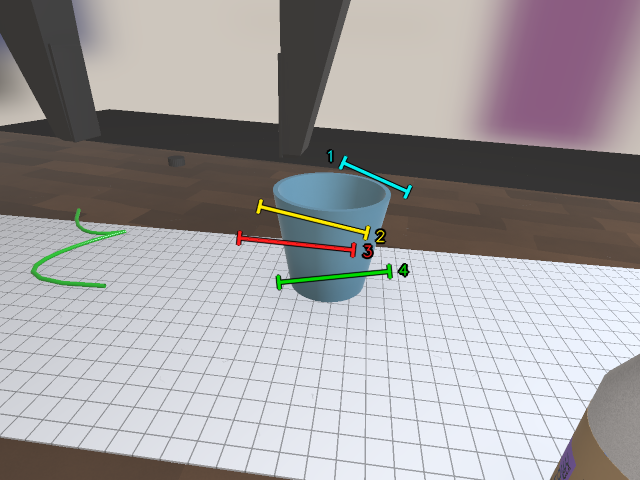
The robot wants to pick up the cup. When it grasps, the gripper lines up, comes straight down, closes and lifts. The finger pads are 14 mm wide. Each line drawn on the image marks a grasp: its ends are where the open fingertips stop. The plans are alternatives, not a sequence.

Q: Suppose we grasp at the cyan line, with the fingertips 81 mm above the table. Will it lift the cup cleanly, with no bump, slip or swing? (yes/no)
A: no

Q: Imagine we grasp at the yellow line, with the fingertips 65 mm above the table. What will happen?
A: It slips out as the fingers close.

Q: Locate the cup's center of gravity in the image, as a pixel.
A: (329, 241)
